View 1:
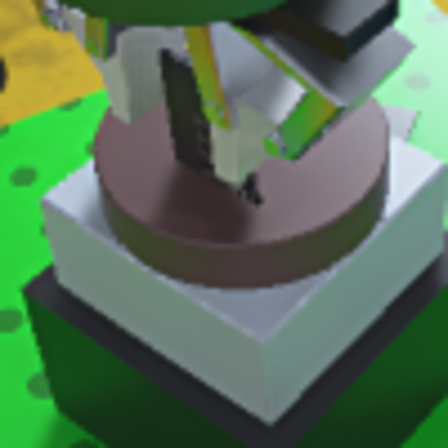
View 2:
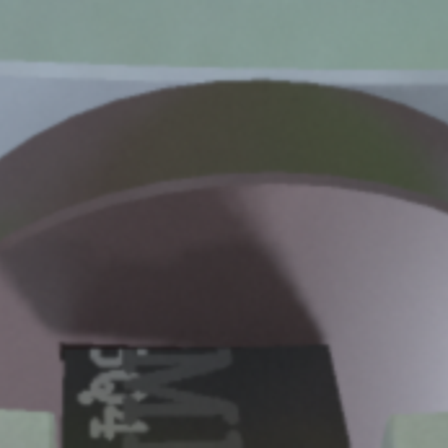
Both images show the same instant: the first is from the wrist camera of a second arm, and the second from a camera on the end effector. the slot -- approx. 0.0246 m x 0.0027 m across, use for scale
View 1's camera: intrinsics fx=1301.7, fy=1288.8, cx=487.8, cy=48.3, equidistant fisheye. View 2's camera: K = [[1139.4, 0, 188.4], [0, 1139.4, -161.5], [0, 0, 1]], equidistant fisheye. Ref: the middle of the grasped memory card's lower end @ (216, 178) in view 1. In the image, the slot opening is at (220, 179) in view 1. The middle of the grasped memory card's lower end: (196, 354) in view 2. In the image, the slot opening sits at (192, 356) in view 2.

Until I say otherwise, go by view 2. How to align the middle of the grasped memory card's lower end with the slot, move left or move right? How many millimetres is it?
Left, 0.4 mm
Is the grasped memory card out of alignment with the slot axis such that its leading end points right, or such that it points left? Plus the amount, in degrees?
Left, 3 degrees
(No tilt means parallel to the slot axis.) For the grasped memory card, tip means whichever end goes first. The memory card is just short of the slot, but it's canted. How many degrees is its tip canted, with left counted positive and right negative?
+3°
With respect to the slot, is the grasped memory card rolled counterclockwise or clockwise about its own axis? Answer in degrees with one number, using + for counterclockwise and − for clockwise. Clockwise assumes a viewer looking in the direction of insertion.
0
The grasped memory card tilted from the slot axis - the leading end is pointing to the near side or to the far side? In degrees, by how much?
0 degrees
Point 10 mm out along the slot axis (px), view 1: (217, 147)
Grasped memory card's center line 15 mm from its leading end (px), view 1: (209, 128)
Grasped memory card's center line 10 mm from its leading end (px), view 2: (204, 438)
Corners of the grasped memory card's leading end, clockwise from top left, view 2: (63, 347), (328, 342), (326, 357), (64, 362)
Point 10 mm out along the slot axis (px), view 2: (194, 438)
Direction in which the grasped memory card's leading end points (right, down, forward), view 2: [-0.06, -0.36, 0.93]
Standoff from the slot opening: 0.7 mm
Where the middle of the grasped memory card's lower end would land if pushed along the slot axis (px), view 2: (196, 349)
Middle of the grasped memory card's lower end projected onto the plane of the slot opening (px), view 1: (216, 181)
